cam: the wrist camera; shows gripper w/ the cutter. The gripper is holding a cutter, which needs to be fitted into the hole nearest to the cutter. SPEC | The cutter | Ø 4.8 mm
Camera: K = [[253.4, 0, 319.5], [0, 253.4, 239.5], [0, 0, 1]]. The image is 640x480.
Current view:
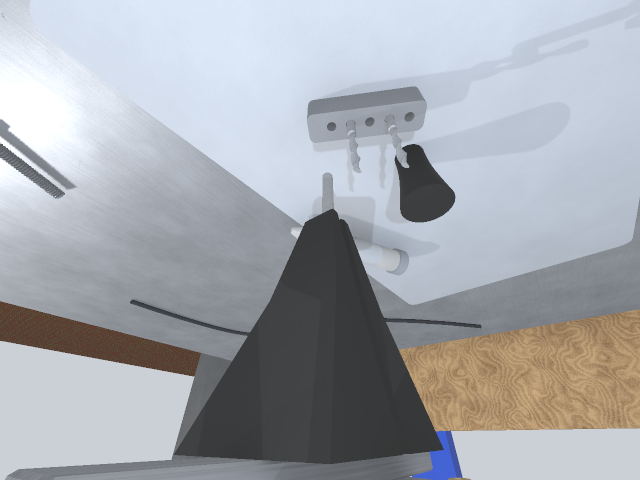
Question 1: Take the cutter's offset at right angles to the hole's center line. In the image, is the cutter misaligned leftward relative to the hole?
Yes
